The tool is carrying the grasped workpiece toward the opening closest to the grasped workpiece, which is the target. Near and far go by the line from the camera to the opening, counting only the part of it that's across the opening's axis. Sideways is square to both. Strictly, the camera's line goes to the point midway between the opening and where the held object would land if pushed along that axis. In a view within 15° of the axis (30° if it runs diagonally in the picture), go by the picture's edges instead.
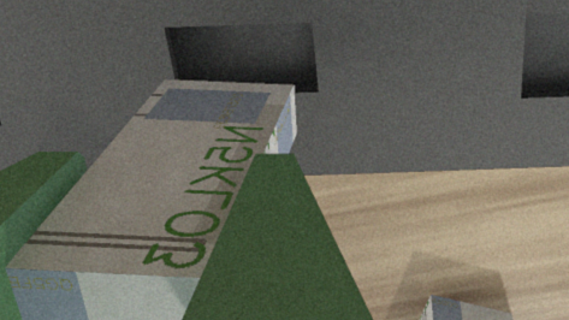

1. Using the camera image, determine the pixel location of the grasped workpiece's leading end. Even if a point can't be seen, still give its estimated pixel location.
[231, 106]
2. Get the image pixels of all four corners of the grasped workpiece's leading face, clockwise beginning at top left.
[164, 79], [293, 85], [296, 132], [172, 127]
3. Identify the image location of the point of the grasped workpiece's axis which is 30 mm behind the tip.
[152, 240]
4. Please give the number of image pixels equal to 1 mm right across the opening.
6.7
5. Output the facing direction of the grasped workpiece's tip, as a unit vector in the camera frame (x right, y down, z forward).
[0.04, -0.47, 0.88]
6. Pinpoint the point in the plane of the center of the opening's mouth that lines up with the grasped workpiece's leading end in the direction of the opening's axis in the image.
[245, 75]
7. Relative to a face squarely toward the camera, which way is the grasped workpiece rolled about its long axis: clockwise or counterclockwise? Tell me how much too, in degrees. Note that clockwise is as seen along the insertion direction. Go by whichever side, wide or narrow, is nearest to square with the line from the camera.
counterclockwise, 32°
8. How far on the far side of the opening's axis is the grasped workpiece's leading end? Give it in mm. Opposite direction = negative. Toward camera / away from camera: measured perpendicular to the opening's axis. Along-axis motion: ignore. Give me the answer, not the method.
2.2
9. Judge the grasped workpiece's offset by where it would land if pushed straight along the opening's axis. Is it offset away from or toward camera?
Away
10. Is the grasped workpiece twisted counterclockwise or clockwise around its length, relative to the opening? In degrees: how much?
clockwise, 3°
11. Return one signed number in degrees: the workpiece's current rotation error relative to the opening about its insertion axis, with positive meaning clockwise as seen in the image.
3
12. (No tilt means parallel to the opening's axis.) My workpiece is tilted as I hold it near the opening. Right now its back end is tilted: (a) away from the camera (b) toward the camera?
a
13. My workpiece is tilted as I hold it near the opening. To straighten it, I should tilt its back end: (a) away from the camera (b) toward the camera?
b
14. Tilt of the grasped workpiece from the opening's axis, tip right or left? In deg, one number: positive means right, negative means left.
4
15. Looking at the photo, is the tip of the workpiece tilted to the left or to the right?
To the right.
